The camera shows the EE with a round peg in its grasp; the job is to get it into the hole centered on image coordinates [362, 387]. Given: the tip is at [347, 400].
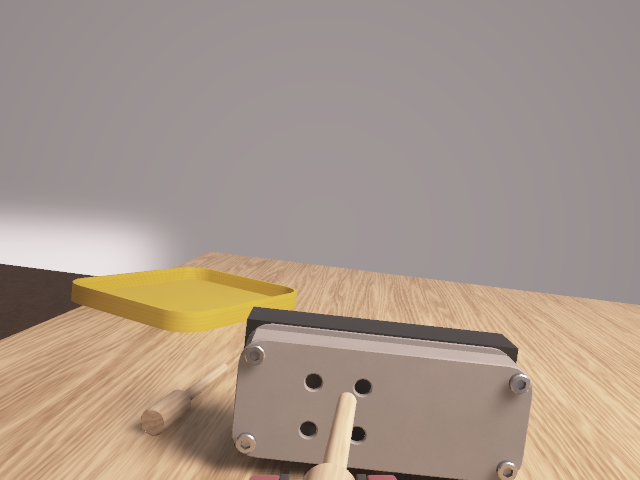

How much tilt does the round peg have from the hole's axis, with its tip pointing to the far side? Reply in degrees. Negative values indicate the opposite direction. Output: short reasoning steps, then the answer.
Tip at [347, 400]
30 mm back along its center line: [338, 447]
If it were straight, that would be at [352, 452]
The difference has a component of 7.0 px to the near side
At about 4.43 px/mm, that's 7.0 / 4.43 = 1.6 mm
Its tail end leans asin(1.6 / 30) = 3° that way, so its tip points to the far side
So: 3
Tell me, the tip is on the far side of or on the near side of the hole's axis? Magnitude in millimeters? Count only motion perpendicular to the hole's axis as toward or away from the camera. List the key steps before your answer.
Tip at [347, 400], hole at [362, 387]
Gap along the axis ≈ 43.7 mm
Pushed straight in, it lands at [341, 352]
Its miss has a component of 38.0 px to the near side
Scale that way ≈ 2.86 px/mm
Offset = 38.0 / 2.86 = 13.3 mm
So: near side, 13.3 mm
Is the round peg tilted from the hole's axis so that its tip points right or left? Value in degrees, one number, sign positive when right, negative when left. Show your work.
Tip at [347, 400]
30 mm back along its center line: [338, 447]
If it were straight, that would be at [352, 452]
The difference has a component of 13.9 px left
At about 4.6 px/mm, that's 13.9 / 4.6 = 3.0 mm
Its tail end leans asin(3.0 / 30) = 6° that way, so its tip points right
So: 6
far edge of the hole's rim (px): [364, 395]
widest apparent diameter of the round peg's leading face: 14 px
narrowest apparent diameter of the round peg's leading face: 13 px
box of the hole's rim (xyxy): [354, 379, 371, 396]
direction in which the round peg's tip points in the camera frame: [0.11, -0.06, 0.99]
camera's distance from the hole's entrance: 21.2 cm
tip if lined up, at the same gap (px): [373, 445]
